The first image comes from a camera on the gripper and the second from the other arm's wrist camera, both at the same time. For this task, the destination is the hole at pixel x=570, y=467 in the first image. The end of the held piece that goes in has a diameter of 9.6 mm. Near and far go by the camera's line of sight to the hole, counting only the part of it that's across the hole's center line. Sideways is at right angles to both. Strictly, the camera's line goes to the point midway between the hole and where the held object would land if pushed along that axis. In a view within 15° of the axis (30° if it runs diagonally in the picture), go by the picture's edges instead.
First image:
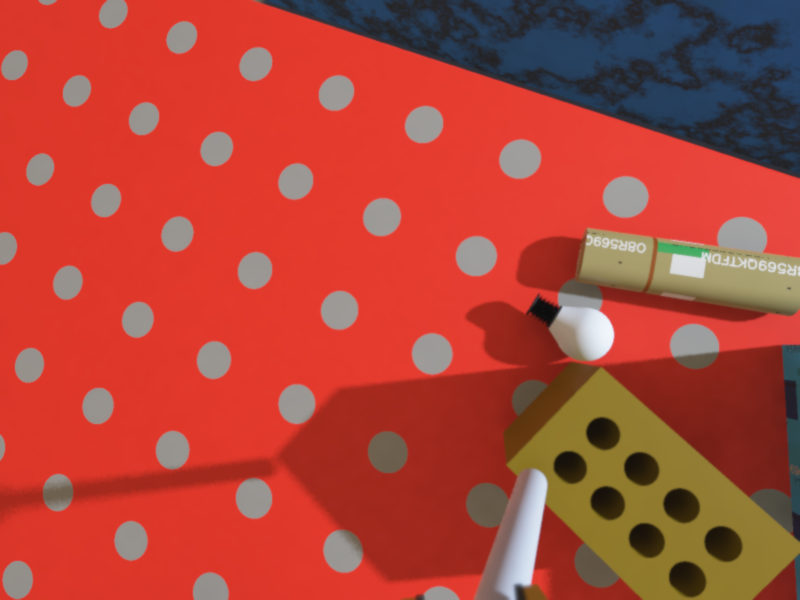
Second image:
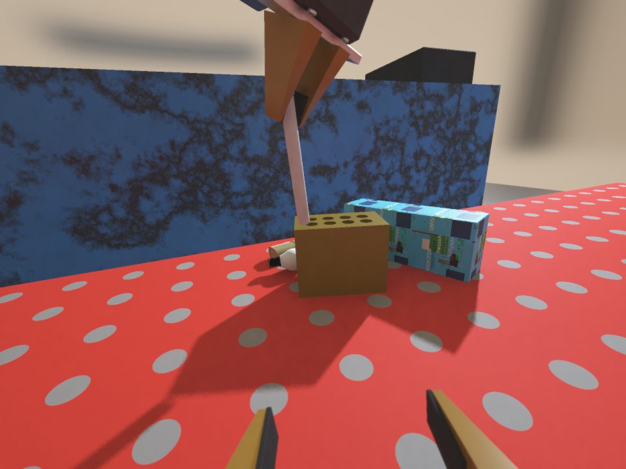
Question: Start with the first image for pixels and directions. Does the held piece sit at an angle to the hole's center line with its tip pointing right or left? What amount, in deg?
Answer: right, 10°

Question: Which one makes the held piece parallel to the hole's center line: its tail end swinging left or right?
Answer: right

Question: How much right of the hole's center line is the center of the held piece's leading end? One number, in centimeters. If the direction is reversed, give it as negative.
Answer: -1.34

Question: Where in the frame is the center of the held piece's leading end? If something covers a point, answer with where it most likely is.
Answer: [532, 482]

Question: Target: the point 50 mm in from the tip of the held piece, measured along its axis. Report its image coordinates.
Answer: [512, 556]

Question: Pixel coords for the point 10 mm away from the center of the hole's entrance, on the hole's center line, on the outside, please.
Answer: [575, 475]

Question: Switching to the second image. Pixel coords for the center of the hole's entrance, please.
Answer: [311, 224]

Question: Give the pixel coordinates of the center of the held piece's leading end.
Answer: [304, 222]

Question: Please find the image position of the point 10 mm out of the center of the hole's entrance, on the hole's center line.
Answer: [311, 212]

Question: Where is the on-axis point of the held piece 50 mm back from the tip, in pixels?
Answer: [295, 161]

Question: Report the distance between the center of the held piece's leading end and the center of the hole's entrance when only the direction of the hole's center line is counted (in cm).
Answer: 0.50 cm

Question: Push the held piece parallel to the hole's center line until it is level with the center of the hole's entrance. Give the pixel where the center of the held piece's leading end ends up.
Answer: [304, 228]

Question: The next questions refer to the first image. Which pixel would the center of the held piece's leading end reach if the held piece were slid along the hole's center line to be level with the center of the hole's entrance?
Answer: [531, 477]
